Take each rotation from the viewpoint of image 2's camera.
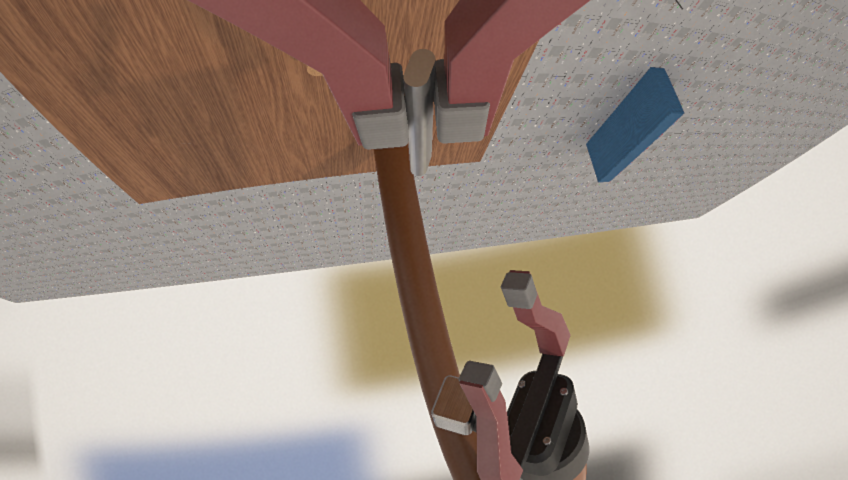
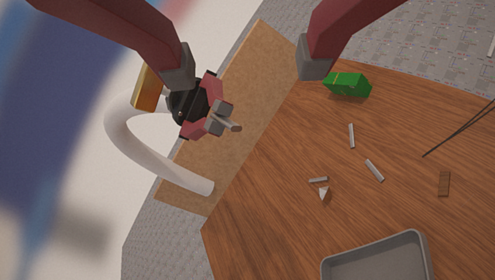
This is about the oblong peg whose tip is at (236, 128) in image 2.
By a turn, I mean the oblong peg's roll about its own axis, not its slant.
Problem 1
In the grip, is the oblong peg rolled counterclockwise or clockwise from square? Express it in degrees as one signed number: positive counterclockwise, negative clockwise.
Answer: 21

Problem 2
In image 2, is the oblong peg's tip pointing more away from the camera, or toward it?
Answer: Toward
